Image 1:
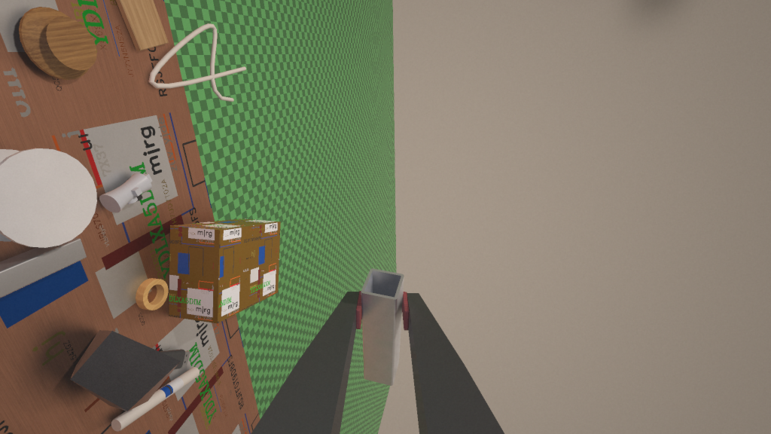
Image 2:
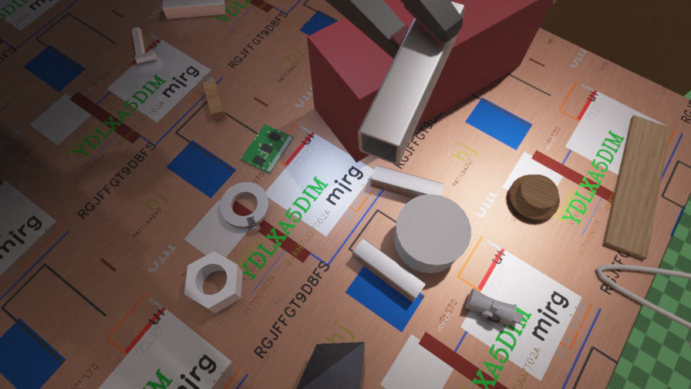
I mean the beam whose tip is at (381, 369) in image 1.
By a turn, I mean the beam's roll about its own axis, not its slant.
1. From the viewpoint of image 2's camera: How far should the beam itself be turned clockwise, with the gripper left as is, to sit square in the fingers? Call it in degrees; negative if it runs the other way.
14
